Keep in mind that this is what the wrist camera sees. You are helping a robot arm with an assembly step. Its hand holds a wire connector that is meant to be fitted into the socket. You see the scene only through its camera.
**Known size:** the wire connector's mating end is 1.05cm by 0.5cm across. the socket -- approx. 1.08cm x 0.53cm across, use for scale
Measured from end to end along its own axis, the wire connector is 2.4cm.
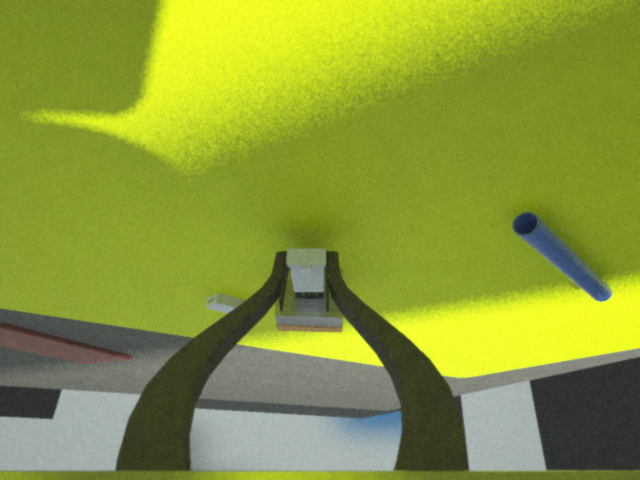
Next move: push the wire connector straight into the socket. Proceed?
No. Turn the wire connector 2° clockwise, as seen from its back end. Then slide it straight in.

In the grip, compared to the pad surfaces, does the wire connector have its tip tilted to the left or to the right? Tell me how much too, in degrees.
0°
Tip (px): [308, 285]
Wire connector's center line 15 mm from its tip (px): [307, 268]
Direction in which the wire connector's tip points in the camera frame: [0.01, 0.46, 0.89]
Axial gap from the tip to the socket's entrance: 6.8 mm
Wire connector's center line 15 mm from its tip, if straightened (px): [307, 268]
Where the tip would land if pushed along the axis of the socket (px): [309, 292]
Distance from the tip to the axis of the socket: 0.1 mm
